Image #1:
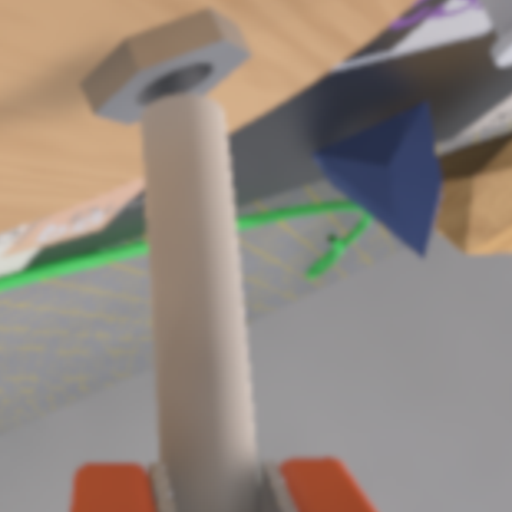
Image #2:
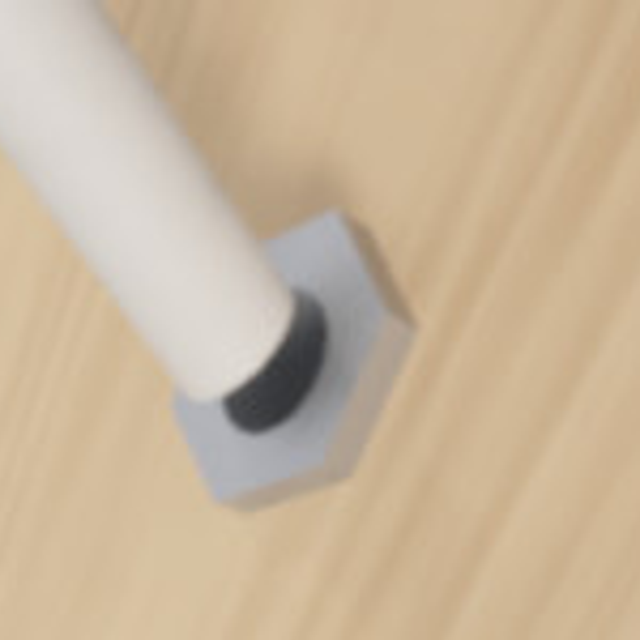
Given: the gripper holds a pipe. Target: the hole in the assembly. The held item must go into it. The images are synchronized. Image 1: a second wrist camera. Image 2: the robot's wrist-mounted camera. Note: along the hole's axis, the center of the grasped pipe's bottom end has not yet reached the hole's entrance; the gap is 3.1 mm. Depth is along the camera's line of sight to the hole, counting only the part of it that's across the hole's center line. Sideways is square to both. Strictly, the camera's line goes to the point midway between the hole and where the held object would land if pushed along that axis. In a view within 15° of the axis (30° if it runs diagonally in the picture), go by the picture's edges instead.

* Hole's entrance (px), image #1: (174,84)
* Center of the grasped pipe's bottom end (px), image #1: (182,118)
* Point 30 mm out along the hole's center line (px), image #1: (317,399)
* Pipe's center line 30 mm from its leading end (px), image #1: (206,450)
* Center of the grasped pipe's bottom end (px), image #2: (235,341)
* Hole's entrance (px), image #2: (272,362)
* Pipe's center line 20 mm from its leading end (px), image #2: (36,57)
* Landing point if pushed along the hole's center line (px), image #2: (267,356)
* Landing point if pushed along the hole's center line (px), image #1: (168,87)
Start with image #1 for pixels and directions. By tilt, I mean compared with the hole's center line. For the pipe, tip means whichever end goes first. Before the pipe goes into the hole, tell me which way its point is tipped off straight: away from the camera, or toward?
Away
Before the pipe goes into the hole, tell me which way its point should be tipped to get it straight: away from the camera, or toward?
Toward
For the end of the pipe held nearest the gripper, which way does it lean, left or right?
left
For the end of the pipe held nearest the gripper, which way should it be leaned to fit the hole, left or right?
right
